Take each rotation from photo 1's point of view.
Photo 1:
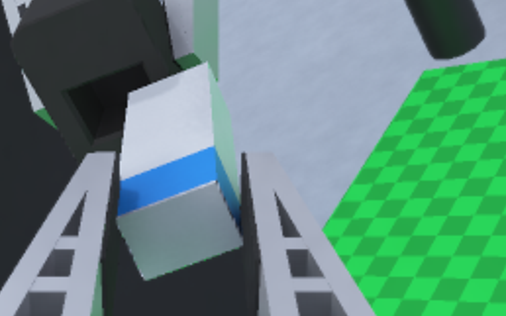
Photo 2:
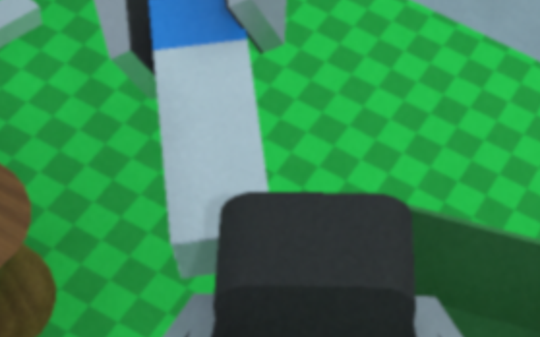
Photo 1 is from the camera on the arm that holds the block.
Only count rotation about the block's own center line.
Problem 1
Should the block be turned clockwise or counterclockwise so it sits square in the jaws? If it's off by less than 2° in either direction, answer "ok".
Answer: clockwise
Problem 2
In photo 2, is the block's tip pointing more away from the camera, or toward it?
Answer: toward
